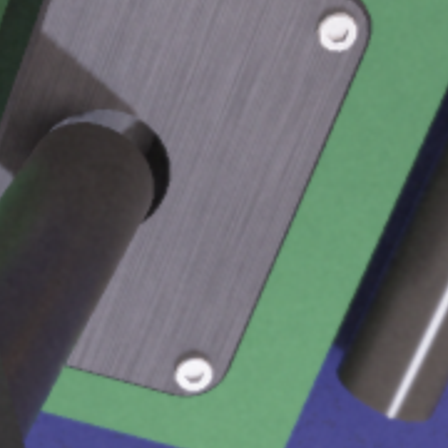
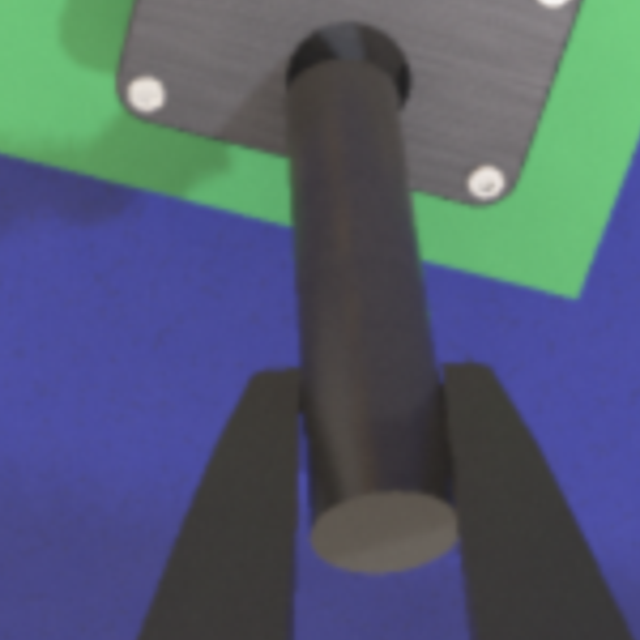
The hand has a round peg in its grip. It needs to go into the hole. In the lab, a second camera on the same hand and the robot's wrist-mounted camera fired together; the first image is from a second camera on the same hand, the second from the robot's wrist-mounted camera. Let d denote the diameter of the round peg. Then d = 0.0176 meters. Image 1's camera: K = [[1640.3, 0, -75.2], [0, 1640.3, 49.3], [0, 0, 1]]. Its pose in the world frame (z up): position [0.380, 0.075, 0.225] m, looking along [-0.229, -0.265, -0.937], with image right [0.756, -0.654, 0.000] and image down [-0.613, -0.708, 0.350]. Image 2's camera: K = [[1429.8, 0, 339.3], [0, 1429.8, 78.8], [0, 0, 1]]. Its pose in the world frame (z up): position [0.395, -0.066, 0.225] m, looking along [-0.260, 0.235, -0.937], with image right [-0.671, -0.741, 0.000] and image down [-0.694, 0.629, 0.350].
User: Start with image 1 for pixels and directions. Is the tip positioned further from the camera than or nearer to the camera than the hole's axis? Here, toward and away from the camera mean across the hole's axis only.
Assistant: Nearer
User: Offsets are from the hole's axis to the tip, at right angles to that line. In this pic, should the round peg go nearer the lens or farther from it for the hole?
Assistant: Farther
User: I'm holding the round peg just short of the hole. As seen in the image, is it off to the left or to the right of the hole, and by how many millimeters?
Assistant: To the left, 1.4 mm
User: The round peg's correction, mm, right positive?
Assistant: 1.4 mm
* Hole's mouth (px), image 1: [100, 174]
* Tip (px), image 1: [90, 180]
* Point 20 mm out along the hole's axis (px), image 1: [115, 240]
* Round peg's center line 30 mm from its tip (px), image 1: [22, 291]
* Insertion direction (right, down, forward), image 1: [0.00, -0.35, 0.94]
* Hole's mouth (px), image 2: [348, 81]
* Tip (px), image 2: [341, 102]
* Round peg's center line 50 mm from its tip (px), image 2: [368, 367]
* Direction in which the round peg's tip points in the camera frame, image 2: [-0.07, -0.67, 0.74]
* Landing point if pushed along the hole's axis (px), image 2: [341, 92]
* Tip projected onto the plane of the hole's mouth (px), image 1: [88, 167]
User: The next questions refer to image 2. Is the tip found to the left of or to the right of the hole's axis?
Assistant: Left
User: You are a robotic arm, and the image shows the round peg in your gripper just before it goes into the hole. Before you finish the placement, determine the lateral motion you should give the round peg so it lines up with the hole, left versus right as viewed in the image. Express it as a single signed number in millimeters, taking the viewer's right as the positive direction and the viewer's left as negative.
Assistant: +1.1 mm
